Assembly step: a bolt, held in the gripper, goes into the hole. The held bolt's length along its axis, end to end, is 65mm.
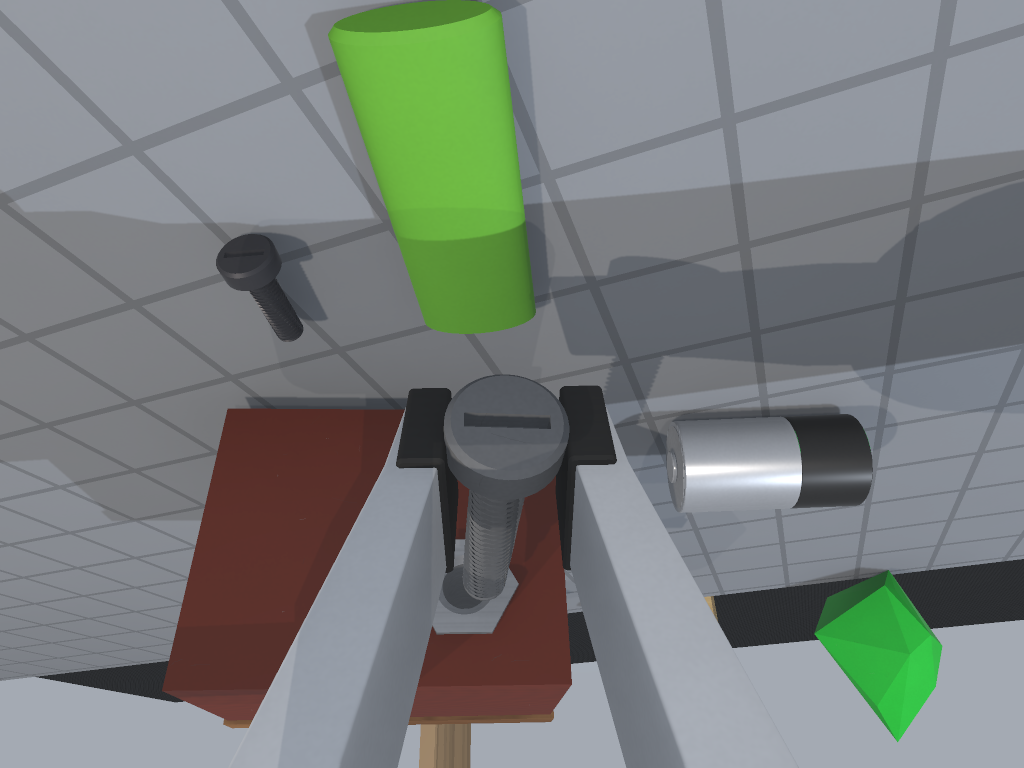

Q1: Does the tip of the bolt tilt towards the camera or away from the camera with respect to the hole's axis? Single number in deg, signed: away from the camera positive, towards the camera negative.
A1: -4
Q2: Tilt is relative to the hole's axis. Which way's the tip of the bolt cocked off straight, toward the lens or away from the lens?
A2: Toward
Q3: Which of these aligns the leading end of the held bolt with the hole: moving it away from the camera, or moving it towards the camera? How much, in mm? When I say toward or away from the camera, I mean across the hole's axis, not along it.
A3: 0.2 mm towards
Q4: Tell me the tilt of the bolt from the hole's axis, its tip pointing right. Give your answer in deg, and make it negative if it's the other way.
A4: -2
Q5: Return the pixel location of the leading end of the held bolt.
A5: (484,579)
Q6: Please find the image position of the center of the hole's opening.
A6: (465,584)
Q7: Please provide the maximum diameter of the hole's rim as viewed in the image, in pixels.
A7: 46
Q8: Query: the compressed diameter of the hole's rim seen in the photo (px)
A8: 45
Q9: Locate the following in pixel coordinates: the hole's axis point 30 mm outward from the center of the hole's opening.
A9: (464,537)
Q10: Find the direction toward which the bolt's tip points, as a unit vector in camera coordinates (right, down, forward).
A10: [-0.09, 0.59, 0.80]
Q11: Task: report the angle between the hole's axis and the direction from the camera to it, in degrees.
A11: 17
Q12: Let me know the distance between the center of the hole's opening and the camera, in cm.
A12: 16.4 cm
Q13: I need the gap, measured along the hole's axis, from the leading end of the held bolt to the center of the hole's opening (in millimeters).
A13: 2.5
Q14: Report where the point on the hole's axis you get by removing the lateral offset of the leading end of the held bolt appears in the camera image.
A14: (465,580)
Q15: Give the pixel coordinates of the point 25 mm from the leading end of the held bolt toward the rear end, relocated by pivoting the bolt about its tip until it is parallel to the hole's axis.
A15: (486,541)
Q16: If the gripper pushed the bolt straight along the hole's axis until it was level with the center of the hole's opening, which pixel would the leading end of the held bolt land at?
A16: (483,583)
